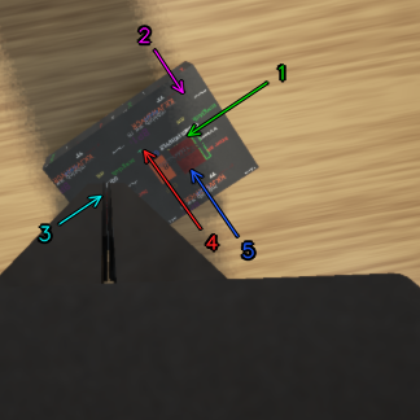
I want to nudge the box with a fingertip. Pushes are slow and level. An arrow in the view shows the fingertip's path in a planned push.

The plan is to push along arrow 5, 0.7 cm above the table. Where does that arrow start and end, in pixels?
From [237, 236] to [191, 170]

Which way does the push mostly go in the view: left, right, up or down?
up

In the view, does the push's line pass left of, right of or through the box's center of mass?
Right of it

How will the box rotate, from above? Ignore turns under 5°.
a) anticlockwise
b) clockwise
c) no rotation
a
